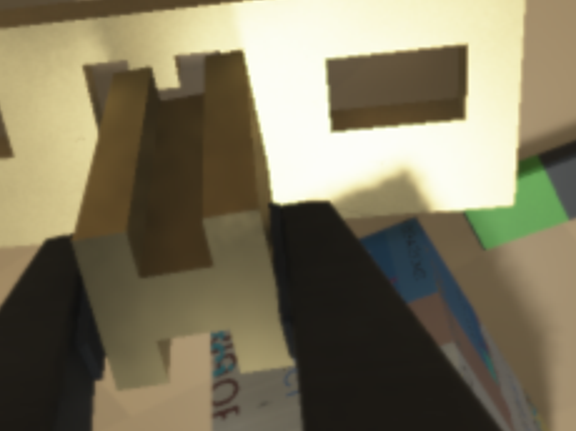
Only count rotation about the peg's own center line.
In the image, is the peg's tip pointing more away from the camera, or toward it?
away

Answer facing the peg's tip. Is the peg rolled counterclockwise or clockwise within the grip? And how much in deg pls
0°
